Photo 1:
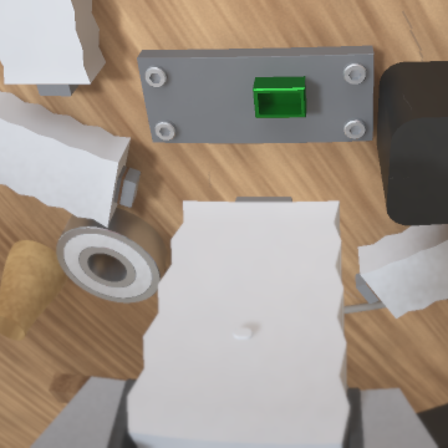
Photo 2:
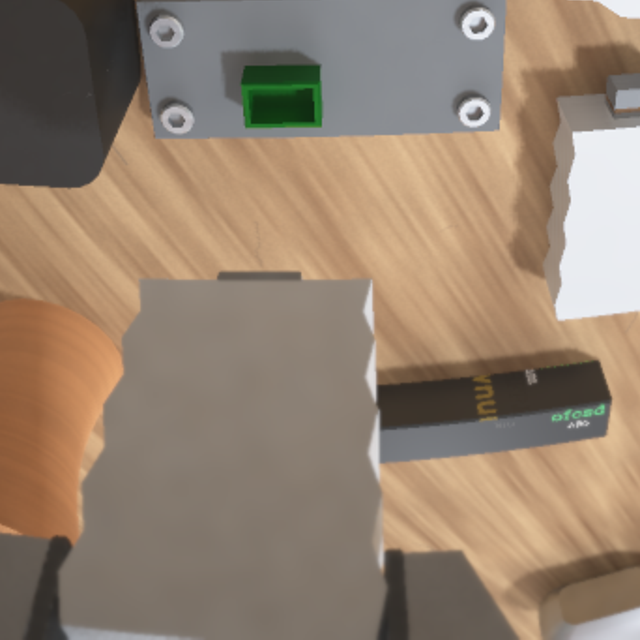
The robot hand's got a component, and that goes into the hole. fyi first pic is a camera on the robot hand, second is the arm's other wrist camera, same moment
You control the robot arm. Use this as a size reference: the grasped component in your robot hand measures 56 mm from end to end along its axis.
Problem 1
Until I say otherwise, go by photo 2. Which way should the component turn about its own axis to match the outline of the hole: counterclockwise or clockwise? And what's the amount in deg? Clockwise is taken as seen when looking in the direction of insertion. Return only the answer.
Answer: 0°
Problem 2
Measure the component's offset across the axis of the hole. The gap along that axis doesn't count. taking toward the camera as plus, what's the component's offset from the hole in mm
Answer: -2.5 mm
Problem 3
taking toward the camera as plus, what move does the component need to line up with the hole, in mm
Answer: +2.5 mm
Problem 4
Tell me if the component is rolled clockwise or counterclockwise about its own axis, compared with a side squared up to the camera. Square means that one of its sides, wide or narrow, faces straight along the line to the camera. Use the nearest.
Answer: Counterclockwise
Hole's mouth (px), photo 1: x=279, y=104
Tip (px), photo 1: x=265, y=208
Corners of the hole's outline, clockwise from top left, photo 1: x=257, y=93, x=300, y=92, x=301, y=114, x=259, y=115
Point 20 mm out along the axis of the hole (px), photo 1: x=274, y=144
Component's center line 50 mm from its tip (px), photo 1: x=242, y=424
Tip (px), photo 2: x=261, y=288
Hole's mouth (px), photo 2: x=281, y=106
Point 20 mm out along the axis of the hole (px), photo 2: x=273, y=166
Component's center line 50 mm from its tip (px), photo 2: x=228, y=612
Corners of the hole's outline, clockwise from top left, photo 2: x=247, y=89, x=313, y=88, x=315, y=122, x=250, y=123
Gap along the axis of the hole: 47.1 mm
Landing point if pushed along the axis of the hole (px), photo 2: x=282, y=118
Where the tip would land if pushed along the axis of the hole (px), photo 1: x=279, y=96
